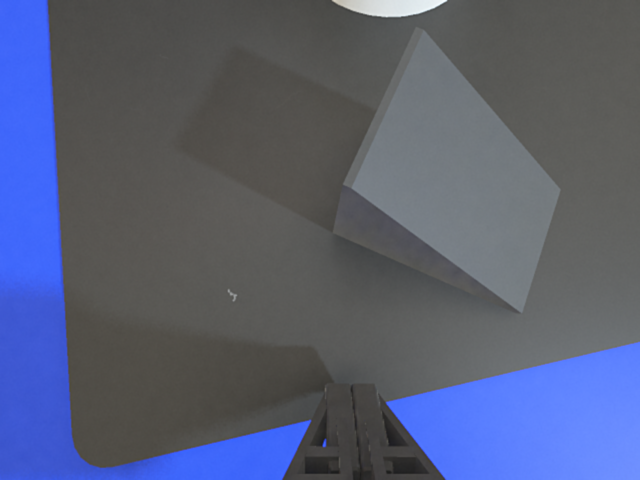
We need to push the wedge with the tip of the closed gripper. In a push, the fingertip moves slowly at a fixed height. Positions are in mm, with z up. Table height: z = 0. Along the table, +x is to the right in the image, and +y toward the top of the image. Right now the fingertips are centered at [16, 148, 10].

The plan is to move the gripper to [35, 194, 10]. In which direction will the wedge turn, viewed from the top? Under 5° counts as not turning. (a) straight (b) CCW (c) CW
a

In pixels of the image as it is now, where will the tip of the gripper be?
[409, 233]

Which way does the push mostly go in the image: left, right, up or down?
up

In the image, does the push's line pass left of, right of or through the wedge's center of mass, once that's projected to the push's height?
Through it

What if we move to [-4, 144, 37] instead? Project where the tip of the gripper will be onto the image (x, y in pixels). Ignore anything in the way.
[261, 447]
